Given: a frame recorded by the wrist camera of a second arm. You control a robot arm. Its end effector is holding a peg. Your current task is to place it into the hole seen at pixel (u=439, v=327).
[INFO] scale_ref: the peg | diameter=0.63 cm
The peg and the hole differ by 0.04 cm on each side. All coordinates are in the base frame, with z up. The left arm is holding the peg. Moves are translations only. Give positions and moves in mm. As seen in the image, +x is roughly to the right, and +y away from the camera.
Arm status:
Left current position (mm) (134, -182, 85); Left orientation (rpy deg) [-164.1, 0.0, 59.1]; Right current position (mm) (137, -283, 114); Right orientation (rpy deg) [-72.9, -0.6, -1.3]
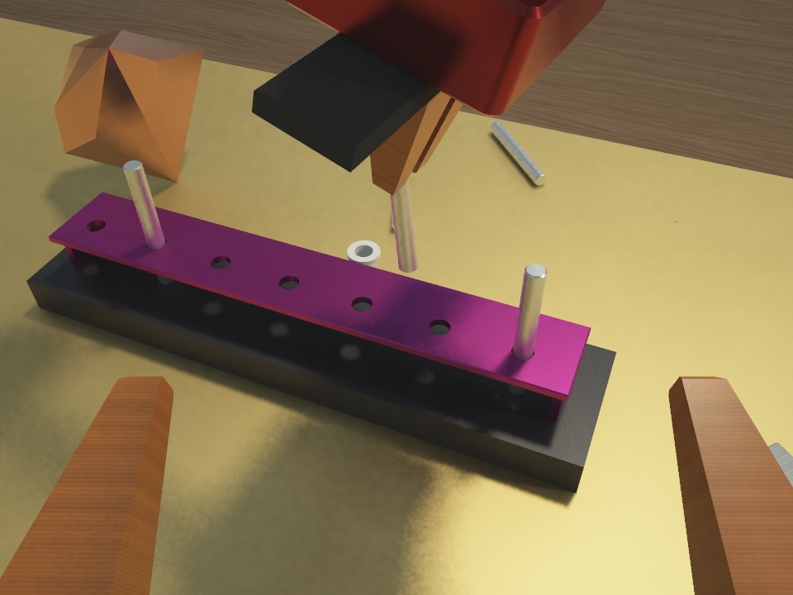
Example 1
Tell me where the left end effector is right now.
(134, -182, 85)
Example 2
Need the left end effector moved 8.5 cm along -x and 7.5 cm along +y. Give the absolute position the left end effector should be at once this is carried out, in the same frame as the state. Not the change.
(49, -107, 85)
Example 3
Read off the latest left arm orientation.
[-164.1, 0.0, 59.1]
